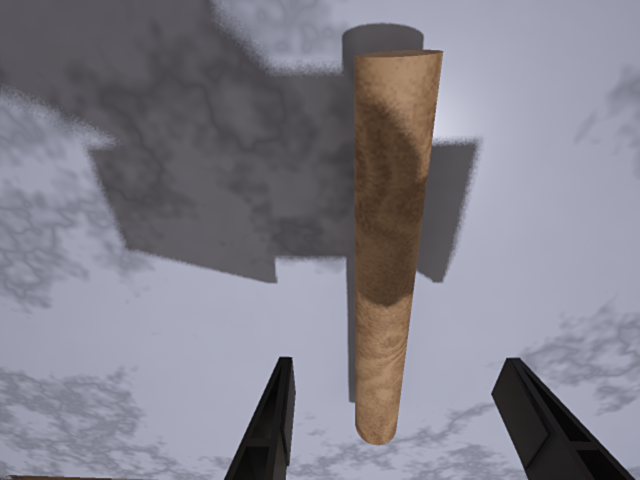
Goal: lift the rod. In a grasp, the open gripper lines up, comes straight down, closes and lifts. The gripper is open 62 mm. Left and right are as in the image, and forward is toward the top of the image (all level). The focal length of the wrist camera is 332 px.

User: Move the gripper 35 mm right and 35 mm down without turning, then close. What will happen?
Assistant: A finger hits the rod on the way in.

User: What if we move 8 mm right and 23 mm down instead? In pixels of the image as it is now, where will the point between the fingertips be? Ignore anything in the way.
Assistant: (405, 321)

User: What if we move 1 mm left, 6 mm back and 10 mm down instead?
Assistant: (384, 359)
